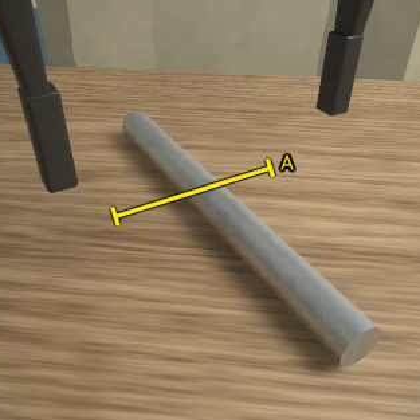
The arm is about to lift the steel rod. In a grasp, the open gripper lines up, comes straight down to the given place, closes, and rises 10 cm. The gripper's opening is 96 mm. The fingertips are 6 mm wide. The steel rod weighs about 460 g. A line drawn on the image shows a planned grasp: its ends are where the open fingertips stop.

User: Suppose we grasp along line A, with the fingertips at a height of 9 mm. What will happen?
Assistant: It's held firmly, and lifts cleanly.
